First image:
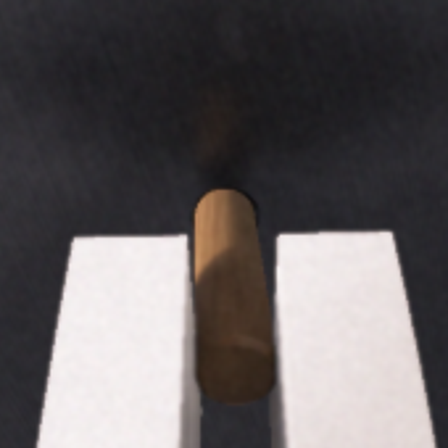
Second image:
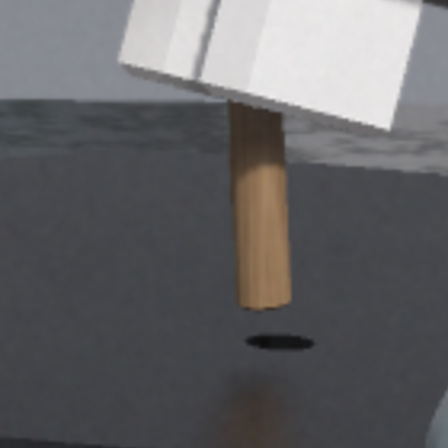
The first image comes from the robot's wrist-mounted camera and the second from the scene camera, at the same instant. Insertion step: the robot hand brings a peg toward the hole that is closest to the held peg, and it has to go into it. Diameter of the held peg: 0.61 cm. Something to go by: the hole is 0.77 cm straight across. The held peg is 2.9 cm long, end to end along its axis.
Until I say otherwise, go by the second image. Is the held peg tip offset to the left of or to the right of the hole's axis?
Left

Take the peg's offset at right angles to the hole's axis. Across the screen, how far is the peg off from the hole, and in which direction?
2.0 mm to the left

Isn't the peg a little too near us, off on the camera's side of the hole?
Yes

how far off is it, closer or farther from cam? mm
closer, 1.9 mm

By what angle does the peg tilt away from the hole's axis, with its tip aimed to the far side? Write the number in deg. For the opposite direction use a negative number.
2

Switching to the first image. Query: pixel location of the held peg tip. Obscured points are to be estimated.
(224, 214)

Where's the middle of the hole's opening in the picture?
(225, 216)

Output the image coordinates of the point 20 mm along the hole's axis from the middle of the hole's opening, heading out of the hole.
(225, 326)

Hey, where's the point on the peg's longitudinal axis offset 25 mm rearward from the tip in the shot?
(234, 346)

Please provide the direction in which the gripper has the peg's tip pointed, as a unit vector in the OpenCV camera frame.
[-0.01, -0.39, 0.92]

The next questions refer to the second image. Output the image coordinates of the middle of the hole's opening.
(280, 342)

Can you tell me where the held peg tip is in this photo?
(263, 304)

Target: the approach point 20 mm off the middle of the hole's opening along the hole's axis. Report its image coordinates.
(290, 163)

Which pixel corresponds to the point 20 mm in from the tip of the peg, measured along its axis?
(255, 126)

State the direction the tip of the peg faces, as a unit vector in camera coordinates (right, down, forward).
[0.02, 0.98, 0.17]

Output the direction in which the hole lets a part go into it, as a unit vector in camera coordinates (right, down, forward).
[-0.07, 0.99, 0.12]

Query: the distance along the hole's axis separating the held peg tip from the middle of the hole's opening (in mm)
4.6 mm

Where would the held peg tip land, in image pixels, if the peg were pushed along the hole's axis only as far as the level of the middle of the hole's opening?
(261, 345)

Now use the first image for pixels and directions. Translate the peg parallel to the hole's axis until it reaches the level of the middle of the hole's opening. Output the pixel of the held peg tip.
(224, 194)
